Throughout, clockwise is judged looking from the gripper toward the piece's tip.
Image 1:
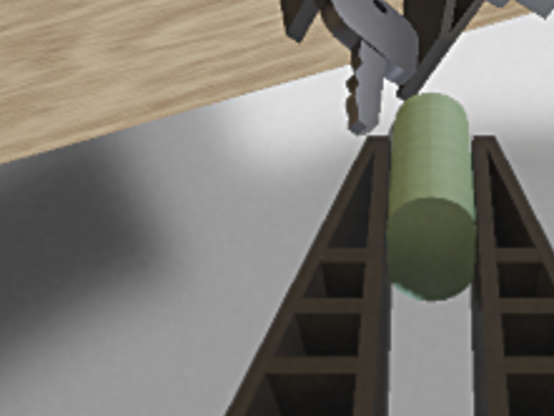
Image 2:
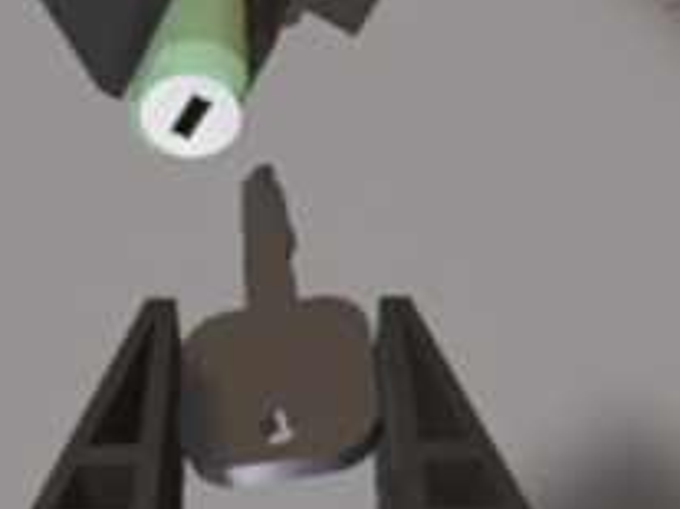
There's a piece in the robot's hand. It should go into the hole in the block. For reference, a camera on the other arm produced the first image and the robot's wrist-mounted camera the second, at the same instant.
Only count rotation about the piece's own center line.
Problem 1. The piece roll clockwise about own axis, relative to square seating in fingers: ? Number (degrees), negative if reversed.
-11
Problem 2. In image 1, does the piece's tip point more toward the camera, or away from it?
toward
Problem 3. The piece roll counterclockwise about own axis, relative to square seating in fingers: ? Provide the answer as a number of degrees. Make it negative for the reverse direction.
+11
